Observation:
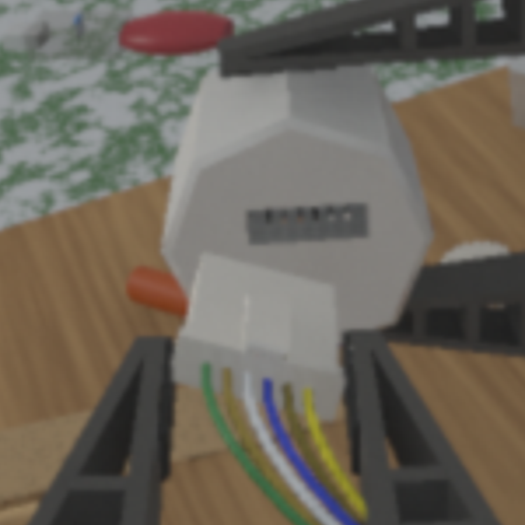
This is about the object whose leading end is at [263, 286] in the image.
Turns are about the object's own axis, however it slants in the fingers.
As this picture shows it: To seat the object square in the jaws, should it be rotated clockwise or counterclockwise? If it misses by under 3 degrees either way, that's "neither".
Counterclockwise
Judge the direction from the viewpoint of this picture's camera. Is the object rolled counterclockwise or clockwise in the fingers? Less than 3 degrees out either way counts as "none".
Clockwise
